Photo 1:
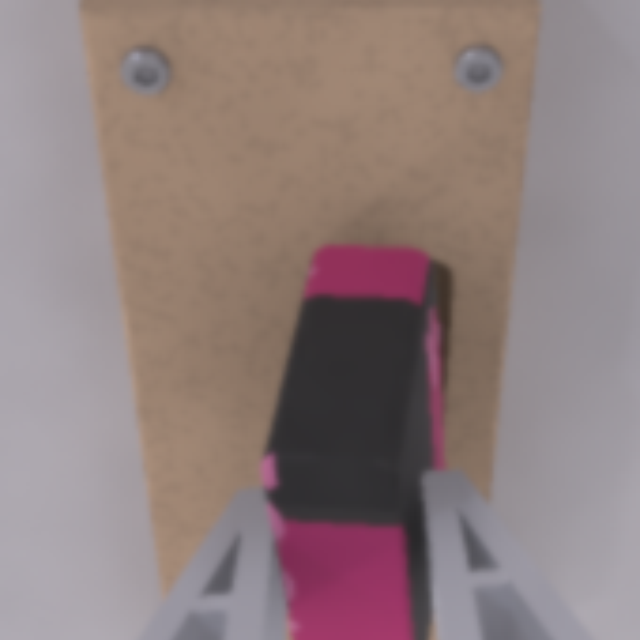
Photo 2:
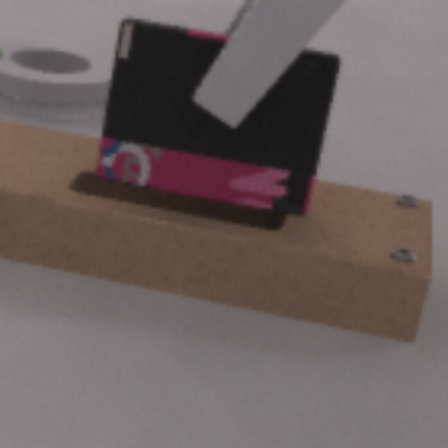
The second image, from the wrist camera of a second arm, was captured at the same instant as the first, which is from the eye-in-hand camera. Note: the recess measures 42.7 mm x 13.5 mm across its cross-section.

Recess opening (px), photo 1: (386, 406)
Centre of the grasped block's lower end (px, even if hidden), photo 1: (385, 393)
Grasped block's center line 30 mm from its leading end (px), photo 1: (346, 603)
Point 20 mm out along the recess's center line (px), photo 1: (396, 540)
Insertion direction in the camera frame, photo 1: [-0.06, -0.77, 0.63]
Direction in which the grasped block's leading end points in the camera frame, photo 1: [0.12, -0.76, 0.64]
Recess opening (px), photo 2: (177, 199)
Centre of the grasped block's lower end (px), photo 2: (201, 192)
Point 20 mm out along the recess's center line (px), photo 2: (193, 102)
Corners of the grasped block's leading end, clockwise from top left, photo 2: (102, 168), (303, 206), (305, 217), (95, 178)
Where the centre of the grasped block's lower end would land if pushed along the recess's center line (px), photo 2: (199, 203)
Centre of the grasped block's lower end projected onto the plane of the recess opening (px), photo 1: (384, 378)
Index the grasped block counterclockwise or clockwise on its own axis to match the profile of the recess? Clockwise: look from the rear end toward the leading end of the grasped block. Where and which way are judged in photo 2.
Clockwise
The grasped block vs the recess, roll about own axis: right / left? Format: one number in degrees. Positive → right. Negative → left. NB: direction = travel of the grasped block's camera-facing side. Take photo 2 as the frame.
+5
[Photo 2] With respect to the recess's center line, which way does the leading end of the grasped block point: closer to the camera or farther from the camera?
Closer
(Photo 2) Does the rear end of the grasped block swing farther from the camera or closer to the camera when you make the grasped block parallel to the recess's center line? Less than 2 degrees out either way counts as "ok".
Closer
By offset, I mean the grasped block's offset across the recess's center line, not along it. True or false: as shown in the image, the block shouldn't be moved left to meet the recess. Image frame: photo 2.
False
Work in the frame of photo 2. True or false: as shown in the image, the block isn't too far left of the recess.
True
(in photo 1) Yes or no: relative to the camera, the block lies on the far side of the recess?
No
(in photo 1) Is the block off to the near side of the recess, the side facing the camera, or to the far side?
near
